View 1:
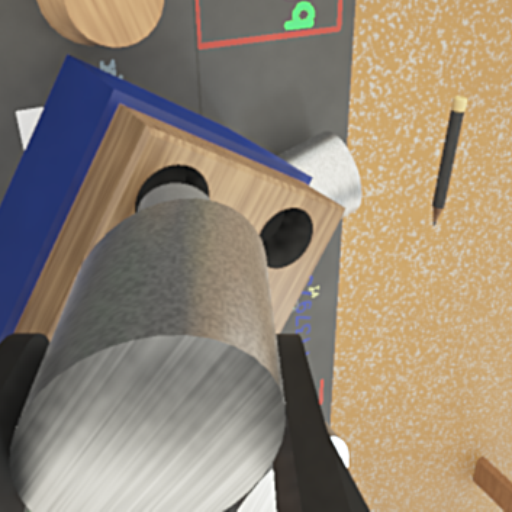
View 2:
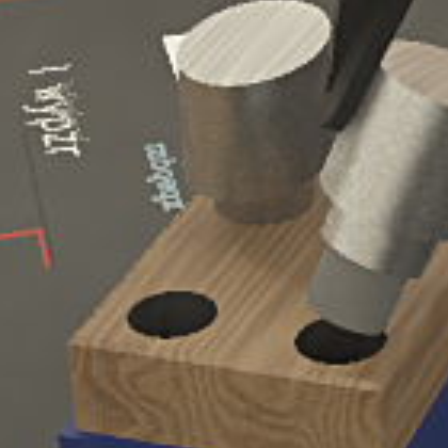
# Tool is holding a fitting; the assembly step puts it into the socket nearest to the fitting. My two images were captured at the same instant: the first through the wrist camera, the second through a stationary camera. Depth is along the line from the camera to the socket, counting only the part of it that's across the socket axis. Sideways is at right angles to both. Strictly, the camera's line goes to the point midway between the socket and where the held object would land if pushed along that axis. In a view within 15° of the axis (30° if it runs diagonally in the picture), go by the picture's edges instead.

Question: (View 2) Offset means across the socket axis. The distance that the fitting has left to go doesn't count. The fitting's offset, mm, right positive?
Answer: 1.3 mm

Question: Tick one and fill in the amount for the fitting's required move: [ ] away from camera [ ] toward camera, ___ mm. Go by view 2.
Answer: Toward camera, 1.2 mm

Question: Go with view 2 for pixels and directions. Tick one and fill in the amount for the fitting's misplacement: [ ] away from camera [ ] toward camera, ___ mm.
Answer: Away from camera, 1.2 mm

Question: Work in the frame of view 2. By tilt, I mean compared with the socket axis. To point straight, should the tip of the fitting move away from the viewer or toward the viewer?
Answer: away

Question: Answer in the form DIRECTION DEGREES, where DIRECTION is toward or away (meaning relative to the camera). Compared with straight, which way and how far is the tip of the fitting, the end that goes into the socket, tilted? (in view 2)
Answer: toward 9.7

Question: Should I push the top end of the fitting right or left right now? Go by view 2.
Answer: Left

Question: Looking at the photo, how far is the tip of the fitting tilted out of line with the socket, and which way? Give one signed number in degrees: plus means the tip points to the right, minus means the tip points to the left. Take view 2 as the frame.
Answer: -25.8°

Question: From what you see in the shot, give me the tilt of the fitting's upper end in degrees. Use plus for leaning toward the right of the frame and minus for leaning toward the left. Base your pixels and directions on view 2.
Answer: 25.8°
